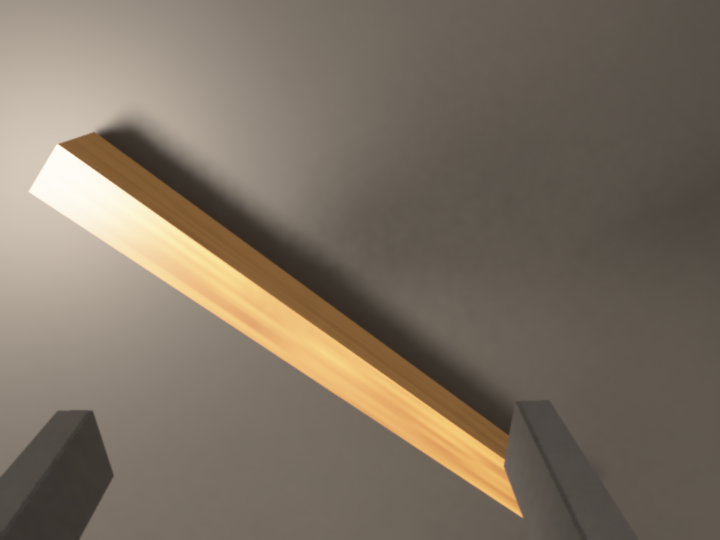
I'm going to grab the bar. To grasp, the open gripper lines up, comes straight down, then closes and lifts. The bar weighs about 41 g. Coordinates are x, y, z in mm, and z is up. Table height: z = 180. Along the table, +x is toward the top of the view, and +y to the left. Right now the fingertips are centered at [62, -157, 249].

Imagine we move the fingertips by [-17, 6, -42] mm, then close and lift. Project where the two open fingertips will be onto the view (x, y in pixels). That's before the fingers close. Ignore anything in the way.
[163, 380] and [438, 374]

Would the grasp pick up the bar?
No

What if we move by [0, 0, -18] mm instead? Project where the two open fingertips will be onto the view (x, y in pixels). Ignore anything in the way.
[140, 385] and [485, 378]

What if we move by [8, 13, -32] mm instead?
[104, 325] and [425, 319]
